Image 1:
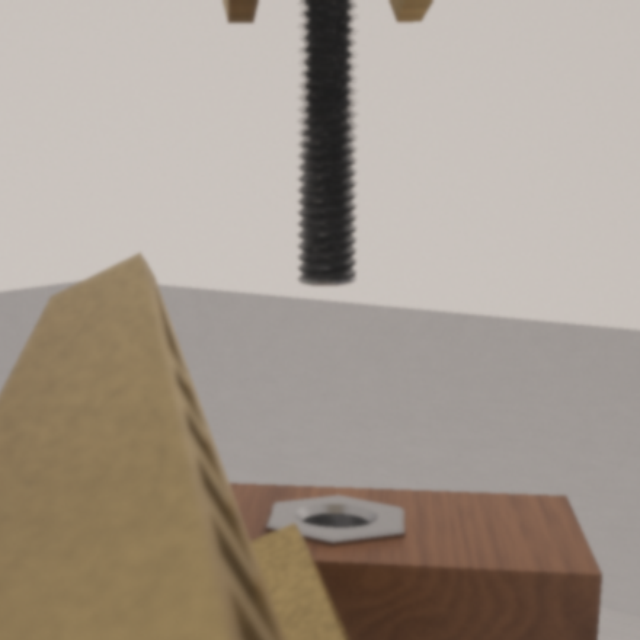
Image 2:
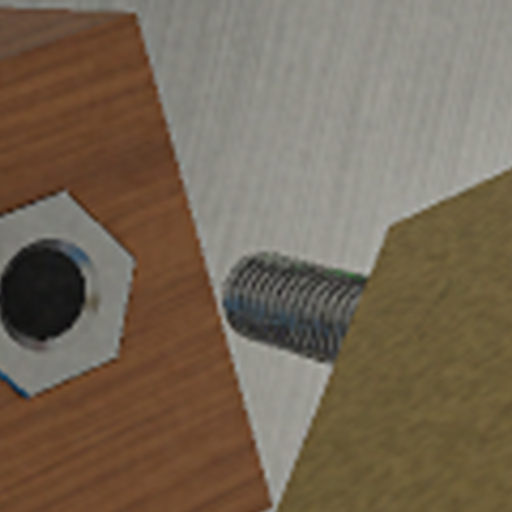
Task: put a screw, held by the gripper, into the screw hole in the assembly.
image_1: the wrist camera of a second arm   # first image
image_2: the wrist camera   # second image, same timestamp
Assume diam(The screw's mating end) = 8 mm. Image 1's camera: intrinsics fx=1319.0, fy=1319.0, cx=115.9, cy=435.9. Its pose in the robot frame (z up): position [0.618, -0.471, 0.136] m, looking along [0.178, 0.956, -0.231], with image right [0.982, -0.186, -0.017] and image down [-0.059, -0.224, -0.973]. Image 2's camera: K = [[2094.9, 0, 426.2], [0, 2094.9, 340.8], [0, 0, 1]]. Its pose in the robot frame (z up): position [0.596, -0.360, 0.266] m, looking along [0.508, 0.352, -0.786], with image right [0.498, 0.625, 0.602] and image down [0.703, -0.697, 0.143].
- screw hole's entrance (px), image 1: [336, 515]
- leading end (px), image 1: [326, 281]
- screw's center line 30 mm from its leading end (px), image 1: [328, 47]
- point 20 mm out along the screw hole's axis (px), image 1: [339, 369]
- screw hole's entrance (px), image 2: [49, 295]
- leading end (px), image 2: [259, 295]
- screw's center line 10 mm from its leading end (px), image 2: [318, 312]
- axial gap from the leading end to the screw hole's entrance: 30.9 mm
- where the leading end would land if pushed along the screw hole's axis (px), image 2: [90, 256]
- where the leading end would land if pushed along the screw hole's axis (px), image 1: [322, 503]
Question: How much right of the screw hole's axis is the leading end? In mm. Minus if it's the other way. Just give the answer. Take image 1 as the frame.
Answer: -1.9
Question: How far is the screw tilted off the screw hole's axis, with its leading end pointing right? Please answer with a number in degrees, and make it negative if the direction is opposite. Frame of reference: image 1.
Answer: 0.8
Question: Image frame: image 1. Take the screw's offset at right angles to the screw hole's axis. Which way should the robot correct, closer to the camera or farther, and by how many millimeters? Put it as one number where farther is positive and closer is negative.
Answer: -5.4 mm
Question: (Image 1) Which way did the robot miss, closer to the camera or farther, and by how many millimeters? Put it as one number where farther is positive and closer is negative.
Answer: +5.4 mm
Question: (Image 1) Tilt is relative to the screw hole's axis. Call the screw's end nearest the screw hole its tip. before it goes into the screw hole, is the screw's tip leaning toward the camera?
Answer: no
